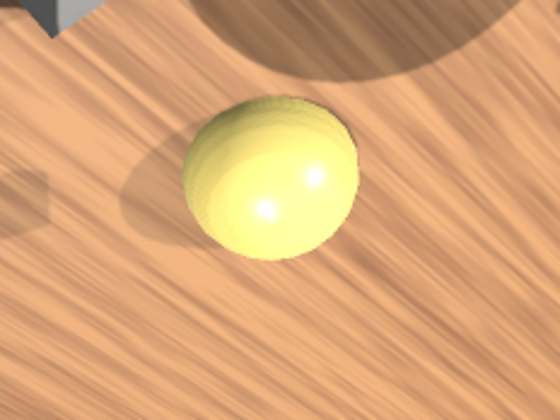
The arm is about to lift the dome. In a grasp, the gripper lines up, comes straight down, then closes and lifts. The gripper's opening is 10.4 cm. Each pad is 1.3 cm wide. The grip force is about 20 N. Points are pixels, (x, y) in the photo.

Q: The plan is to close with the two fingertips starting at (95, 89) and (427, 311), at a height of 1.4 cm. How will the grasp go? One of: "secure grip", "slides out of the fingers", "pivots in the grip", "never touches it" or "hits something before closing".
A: slides out of the fingers
